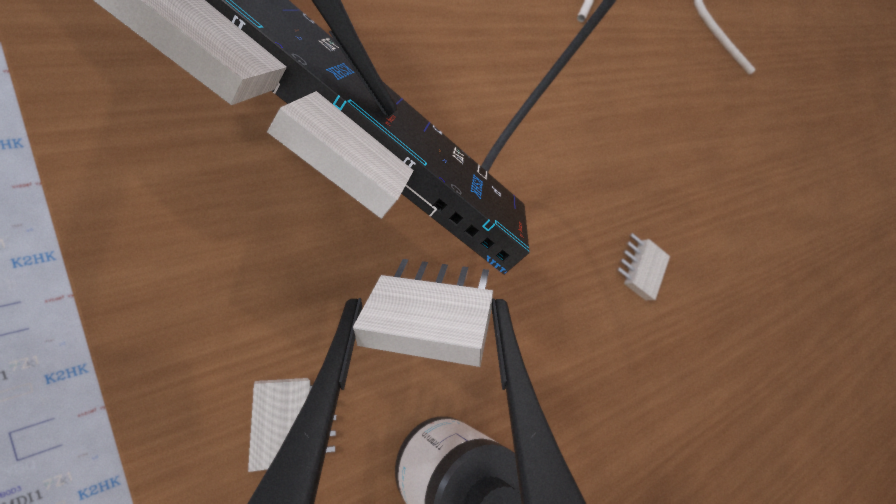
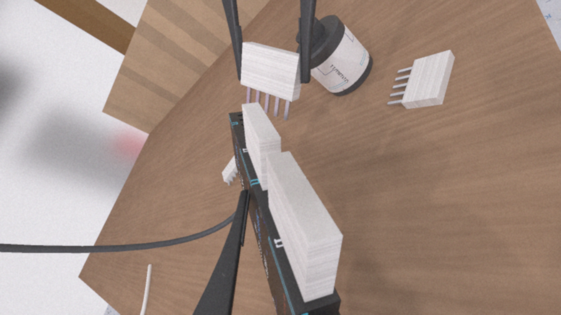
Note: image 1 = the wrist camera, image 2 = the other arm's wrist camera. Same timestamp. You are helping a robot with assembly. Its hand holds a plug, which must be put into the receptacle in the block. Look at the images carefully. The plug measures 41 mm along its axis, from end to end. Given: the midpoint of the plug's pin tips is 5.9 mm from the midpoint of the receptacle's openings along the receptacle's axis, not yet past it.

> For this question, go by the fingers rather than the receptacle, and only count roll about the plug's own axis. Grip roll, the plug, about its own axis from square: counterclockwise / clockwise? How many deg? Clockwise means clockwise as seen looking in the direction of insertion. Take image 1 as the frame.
2° counterclockwise

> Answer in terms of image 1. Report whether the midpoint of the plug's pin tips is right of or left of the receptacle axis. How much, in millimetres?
8 mm left

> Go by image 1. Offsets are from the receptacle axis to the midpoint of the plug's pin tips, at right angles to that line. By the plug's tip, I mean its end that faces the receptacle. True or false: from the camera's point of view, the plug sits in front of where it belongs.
False

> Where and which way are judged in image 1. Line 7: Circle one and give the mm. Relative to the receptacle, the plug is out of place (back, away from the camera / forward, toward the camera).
Back, away from the camera, 14 mm

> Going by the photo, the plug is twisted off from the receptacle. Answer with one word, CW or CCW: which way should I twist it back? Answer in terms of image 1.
CW

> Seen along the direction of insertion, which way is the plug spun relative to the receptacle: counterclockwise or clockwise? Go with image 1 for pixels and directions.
It's spun counterclockwise.

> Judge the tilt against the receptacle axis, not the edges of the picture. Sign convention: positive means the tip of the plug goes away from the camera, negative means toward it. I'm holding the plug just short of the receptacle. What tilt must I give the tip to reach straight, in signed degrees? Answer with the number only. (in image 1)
7

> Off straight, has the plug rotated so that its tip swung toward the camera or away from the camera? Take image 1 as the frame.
Toward the camera

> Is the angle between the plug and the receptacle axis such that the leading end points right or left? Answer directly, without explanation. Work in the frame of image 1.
Right

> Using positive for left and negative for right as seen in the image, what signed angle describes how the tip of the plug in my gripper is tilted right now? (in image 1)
-5°

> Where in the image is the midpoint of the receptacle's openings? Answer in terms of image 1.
(472, 231)

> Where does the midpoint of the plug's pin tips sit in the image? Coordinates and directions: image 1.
(445, 266)

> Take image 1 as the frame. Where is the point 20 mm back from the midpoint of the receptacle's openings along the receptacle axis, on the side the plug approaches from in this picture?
(468, 259)

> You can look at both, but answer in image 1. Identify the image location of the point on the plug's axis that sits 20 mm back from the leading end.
(432, 301)

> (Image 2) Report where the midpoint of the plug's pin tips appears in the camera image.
(266, 112)

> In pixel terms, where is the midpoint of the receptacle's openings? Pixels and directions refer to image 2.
(244, 123)

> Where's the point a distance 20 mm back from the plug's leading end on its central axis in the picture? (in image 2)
(269, 83)

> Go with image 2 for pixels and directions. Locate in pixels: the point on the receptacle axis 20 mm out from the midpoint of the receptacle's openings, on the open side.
(241, 95)

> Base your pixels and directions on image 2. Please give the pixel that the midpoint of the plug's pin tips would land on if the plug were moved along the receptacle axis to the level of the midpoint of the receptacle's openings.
(267, 120)

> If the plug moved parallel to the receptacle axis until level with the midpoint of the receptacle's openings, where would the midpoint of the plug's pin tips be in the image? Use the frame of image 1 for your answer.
(447, 258)

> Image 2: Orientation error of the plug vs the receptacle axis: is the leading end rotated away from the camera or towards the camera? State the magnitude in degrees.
1° towards

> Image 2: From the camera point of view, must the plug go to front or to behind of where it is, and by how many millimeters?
To front, 3 mm

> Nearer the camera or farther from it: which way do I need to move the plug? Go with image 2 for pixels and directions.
Nearer the camera.
